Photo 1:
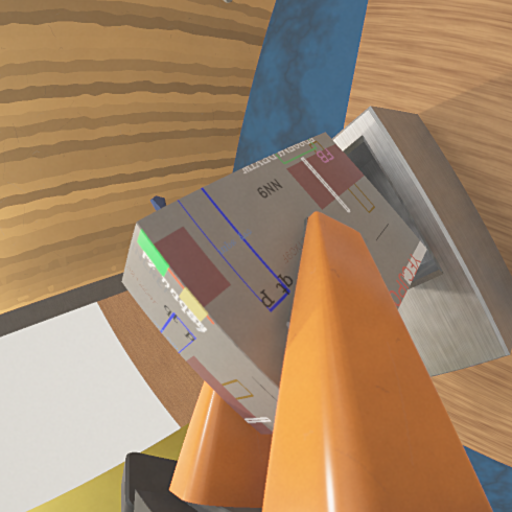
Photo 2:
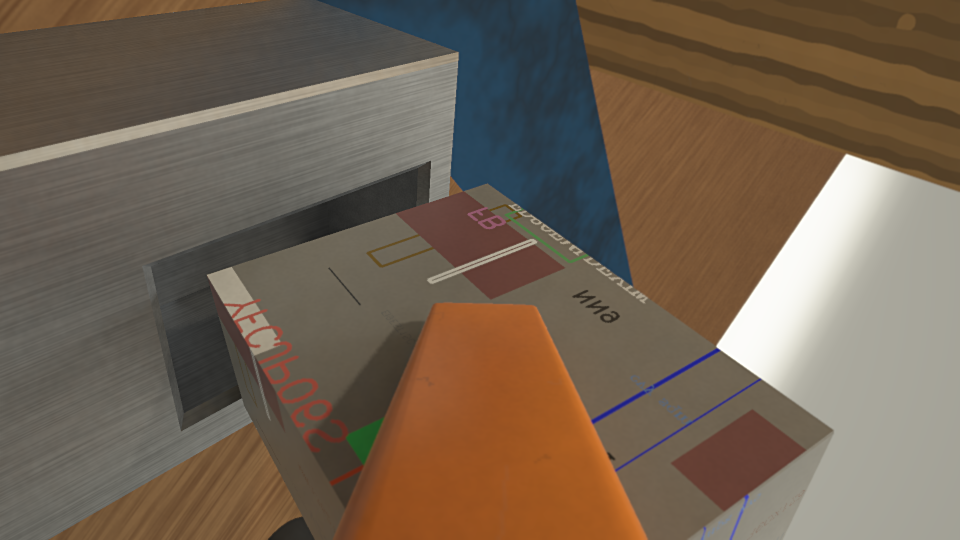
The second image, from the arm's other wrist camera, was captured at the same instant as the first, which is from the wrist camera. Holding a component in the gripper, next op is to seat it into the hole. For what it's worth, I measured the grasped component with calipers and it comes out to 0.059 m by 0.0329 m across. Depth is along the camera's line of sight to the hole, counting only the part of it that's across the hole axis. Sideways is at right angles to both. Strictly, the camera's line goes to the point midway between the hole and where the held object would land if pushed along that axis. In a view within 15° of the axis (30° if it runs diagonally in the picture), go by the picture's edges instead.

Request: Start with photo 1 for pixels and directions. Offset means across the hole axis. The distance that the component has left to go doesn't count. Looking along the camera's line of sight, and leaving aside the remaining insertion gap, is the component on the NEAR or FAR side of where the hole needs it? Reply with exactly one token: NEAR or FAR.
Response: FAR

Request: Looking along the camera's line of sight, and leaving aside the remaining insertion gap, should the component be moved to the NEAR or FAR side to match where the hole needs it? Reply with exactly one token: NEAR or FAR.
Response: NEAR

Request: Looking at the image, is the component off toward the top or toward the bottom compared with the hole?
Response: It's off toward the top of the image.

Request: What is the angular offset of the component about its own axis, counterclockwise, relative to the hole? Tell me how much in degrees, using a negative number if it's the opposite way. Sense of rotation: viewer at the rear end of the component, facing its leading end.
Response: 4.7

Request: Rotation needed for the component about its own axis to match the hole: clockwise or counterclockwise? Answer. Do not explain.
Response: Clockwise

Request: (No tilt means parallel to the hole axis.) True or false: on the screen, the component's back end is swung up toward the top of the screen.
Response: False

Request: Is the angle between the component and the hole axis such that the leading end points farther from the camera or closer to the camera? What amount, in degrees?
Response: 1.1° farther
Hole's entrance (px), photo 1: [368, 224]
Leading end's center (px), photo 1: [350, 213]
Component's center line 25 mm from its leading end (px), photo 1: [319, 242]
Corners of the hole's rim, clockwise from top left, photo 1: [309, 184], [361, 141], [437, 271], [374, 299]
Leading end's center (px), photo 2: [368, 291]
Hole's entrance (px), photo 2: [315, 286]
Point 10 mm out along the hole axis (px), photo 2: [345, 308]
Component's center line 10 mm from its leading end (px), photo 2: [391, 317]
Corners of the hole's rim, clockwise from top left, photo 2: [156, 271], [424, 171], [418, 295], [189, 418]
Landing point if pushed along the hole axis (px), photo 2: [343, 273]
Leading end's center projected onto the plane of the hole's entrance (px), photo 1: [360, 209]

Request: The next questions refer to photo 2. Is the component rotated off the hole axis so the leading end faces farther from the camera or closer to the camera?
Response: Farther

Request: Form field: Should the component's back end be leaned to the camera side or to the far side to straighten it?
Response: The back end should be leaned 9.3° to the far side.

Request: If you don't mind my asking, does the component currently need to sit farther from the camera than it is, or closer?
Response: closer

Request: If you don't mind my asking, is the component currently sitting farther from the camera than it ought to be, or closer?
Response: farther

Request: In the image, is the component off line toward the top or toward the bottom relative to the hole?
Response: Toward the top
